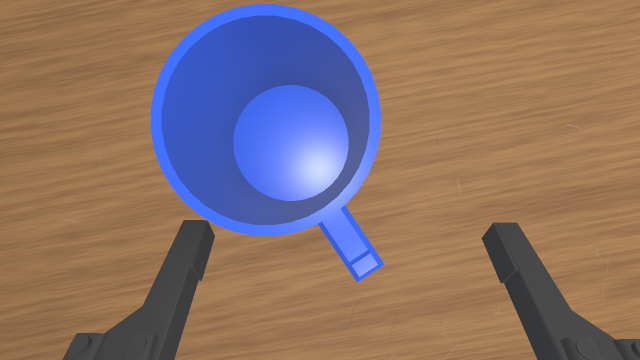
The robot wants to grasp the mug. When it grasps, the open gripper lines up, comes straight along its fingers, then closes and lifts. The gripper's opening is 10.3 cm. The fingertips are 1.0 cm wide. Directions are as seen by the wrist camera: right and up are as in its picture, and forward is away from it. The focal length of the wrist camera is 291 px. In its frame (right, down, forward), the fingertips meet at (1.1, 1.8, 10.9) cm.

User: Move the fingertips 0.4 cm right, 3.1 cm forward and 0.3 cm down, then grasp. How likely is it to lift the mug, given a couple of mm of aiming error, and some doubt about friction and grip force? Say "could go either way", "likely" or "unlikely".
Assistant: likely

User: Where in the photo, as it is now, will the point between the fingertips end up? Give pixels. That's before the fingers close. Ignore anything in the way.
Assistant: (351, 223)

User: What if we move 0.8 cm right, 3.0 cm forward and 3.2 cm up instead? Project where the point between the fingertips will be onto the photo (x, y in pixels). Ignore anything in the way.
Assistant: (358, 151)

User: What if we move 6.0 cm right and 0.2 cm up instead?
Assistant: (509, 224)

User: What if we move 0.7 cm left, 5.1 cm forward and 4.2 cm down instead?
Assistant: (326, 289)

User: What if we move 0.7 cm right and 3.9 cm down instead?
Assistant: (368, 332)
